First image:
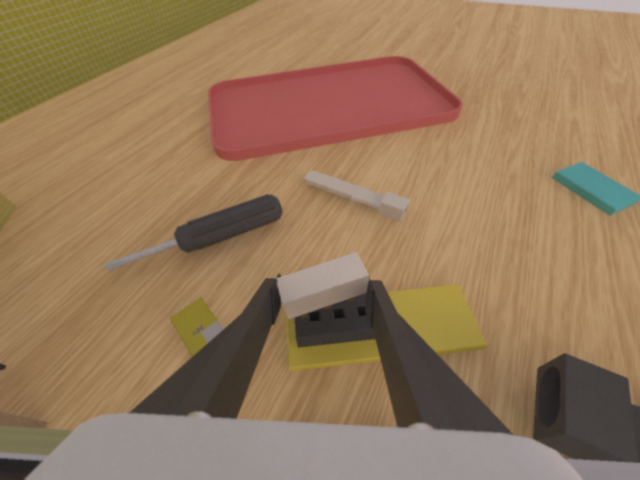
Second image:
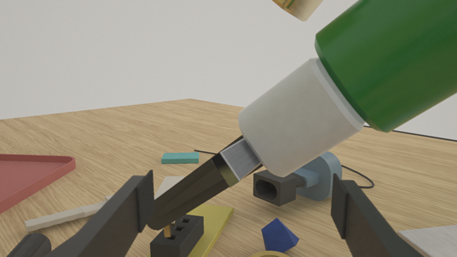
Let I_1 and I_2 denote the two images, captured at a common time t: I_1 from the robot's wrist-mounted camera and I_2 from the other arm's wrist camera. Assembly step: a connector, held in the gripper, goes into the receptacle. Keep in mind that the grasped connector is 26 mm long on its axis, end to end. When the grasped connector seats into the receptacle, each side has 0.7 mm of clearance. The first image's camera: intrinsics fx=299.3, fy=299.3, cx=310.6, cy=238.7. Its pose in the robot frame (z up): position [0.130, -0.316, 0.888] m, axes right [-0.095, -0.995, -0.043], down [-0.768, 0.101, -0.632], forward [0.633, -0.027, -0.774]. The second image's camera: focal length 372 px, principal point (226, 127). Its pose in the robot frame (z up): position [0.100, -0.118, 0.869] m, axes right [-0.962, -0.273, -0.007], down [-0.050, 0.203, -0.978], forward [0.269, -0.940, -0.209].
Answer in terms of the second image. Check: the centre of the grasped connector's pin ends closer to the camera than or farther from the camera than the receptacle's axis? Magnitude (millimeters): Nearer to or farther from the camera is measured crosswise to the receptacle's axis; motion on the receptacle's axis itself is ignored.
4.1 mm closer
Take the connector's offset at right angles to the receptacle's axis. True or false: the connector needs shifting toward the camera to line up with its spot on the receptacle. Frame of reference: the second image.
False
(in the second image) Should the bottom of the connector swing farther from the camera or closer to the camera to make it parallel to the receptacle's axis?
Closer
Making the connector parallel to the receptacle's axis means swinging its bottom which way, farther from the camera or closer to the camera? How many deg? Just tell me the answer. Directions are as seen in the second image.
5° closer
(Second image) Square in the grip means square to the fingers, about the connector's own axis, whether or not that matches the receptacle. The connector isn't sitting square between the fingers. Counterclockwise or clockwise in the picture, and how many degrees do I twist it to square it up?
Clockwise, 20°
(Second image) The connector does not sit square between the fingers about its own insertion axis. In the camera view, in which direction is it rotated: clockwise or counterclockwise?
Counterclockwise
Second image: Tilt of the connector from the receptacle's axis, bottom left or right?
Right
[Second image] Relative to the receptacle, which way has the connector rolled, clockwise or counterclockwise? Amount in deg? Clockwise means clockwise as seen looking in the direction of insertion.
11° counterclockwise
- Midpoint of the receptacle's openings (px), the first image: (338, 313)
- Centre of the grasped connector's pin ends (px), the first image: (327, 306)
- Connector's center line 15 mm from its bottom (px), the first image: (324, 290)
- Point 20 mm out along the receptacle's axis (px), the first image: (340, 293)
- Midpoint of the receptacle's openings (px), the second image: (178, 228)
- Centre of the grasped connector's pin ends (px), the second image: (172, 224)
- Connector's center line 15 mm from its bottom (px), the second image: (170, 204)
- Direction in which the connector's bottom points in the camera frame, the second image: [0.05, 0.95, 0.30]
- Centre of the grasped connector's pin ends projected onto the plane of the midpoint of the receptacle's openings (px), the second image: (172, 231)
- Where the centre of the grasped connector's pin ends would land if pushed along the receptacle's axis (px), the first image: (327, 310)
